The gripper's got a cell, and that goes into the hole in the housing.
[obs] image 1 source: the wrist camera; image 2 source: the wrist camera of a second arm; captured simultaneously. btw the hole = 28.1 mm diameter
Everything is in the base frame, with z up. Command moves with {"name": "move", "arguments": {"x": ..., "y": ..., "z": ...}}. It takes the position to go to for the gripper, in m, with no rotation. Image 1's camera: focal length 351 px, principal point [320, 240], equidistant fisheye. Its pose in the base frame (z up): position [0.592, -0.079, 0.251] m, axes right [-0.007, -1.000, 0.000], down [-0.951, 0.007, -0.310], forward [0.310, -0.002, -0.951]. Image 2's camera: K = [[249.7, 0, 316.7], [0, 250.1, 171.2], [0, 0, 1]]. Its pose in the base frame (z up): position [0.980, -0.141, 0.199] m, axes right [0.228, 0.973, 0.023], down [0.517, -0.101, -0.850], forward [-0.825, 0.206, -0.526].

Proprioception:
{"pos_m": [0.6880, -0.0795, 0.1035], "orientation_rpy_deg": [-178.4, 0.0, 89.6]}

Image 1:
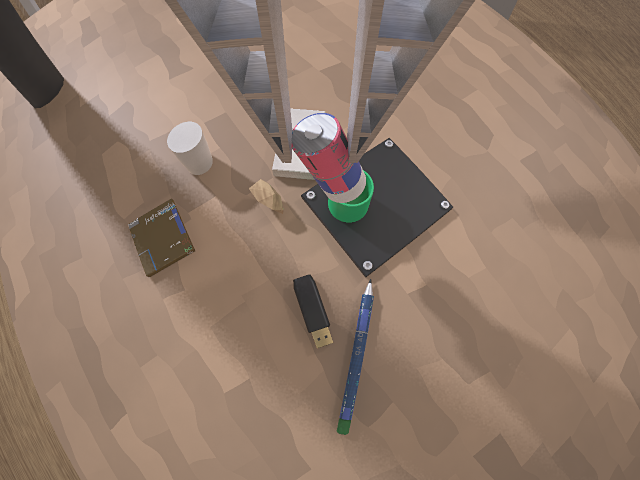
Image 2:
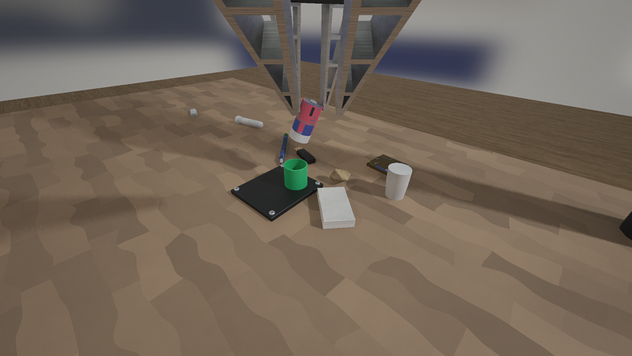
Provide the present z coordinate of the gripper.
0.1035

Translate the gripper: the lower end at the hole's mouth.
{"name": "move", "arguments": {"x": 0.7017, "y": -0.0865, "z": 0.0735}}

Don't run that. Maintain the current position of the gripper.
{"name": "move", "arguments": {"x": 0.6880, "y": -0.0795, "z": 0.1035}}

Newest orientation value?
[-178.4, 0.0, 89.6]
